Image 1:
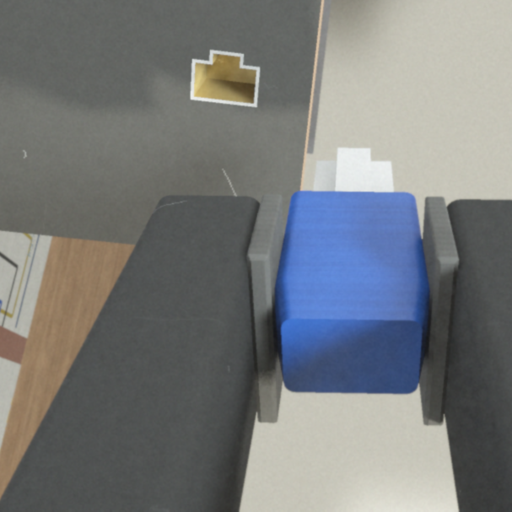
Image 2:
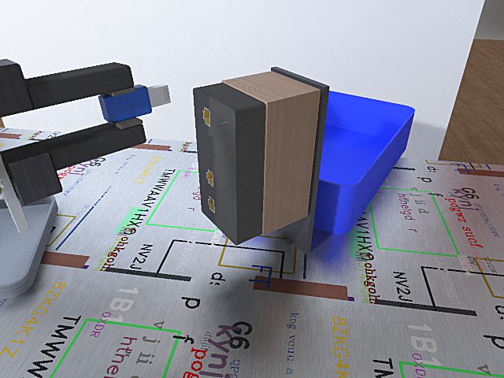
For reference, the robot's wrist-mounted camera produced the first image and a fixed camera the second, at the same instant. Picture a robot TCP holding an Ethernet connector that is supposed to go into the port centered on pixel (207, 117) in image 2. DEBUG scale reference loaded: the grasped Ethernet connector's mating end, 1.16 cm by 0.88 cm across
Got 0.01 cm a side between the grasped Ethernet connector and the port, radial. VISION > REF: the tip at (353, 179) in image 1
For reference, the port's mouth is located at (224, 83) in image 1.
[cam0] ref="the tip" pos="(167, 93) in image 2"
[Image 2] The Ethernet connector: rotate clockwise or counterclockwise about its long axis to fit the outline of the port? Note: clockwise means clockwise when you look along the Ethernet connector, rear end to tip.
clockwise
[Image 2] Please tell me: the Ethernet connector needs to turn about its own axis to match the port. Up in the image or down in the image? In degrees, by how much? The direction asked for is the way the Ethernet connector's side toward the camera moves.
down, 7°
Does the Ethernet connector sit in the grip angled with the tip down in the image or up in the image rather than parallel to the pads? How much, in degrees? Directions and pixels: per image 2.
0°
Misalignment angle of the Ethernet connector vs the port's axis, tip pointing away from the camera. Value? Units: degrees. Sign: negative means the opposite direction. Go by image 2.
4
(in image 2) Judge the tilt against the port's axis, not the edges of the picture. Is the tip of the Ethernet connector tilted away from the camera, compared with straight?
Yes
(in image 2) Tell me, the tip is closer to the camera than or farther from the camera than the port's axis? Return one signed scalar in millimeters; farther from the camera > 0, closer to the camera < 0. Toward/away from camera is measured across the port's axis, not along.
-14
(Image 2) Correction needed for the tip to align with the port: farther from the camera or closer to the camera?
farther
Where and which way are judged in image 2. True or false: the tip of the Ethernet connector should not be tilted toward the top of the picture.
True
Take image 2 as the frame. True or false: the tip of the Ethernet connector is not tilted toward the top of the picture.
False
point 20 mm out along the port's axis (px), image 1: (208, 113)
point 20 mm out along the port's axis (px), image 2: (182, 123)
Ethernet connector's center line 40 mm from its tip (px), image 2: (107, 108)
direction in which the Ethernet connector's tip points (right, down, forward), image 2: [0.77, -0.34, 0.54]
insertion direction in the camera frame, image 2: [0.82, -0.29, 0.49]
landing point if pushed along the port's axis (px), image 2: (208, 85)
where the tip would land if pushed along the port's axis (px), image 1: (349, 120)
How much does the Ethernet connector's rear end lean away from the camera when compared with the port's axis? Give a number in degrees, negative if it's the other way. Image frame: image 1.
4
